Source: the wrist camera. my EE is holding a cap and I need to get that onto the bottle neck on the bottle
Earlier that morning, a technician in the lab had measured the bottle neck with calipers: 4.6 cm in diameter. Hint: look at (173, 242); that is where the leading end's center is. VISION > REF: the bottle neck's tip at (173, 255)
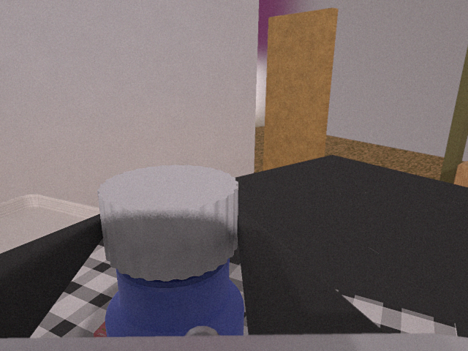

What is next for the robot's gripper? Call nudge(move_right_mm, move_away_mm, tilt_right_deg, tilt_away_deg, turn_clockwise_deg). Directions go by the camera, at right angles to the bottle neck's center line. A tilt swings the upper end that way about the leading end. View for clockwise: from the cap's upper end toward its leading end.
nudge(0.0, 0.0, 0, 0, 0)
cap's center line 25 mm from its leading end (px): (170, 184)
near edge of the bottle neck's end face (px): (175, 287)
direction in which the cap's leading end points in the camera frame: [0.00, 0.95, 0.31]
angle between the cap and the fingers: 83°
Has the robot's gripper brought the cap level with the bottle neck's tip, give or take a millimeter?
no
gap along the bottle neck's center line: 5.8 mm
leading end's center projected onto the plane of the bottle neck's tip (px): (173, 255)
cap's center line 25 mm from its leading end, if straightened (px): (170, 184)
